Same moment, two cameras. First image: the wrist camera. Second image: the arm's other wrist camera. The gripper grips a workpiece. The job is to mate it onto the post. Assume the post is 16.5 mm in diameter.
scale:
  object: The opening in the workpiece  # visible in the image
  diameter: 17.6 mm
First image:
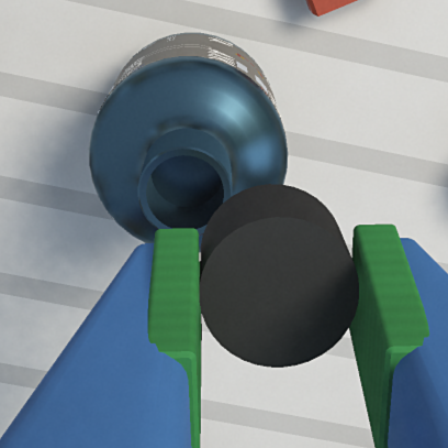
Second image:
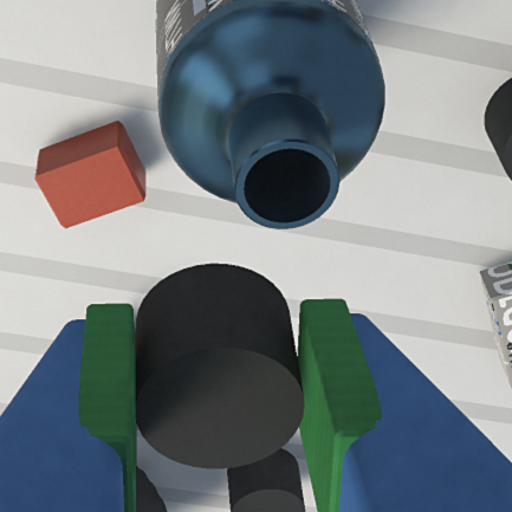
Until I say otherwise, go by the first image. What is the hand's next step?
Move the workpiece 13.3 mm to the left. Then slide it straight on.
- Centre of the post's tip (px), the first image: (185, 193)
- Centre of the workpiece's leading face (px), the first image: (271, 253)
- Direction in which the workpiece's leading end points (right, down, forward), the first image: [-0.03, -0.33, 0.94]
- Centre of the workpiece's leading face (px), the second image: (212, 323)
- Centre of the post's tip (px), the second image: (287, 186)
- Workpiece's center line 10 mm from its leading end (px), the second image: (216, 375)
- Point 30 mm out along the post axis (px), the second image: (310, 306)
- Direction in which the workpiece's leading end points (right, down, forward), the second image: [-0.03, -0.65, 0.76]
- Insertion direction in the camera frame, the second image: [-0.03, -0.65, 0.76]
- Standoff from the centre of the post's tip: 33.0 mm
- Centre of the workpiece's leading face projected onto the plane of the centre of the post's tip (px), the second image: (201, 189)
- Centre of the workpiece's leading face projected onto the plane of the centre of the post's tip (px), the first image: (261, 190)
